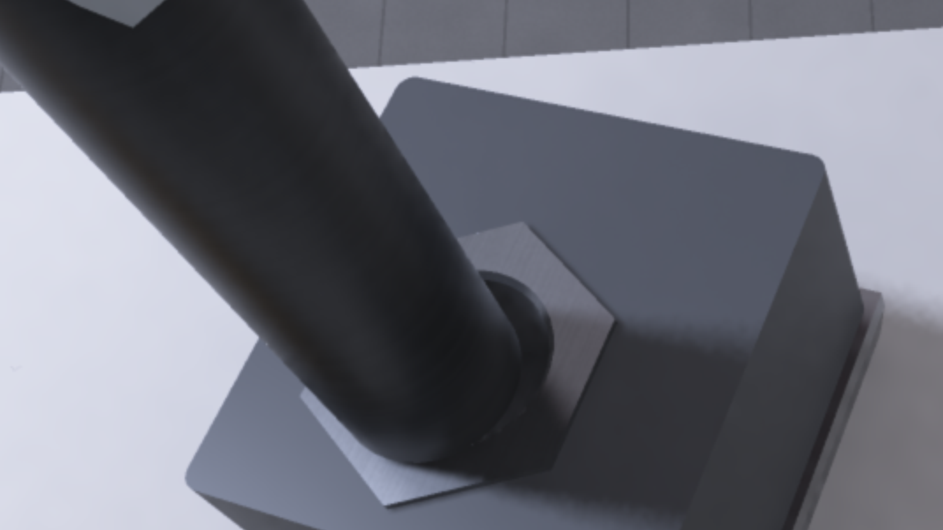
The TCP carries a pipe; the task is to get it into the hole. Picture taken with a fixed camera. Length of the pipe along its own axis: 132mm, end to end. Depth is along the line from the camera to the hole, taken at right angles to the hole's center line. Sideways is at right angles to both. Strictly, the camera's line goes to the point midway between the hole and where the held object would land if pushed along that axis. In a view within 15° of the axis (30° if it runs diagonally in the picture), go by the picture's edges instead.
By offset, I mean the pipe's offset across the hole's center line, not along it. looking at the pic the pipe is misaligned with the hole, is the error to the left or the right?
to the left
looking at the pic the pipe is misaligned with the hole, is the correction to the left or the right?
to the right
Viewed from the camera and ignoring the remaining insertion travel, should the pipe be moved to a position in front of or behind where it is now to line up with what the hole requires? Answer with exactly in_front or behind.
behind
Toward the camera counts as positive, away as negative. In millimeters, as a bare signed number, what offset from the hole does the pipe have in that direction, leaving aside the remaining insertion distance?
1
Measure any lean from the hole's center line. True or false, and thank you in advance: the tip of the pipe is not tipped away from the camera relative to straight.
False
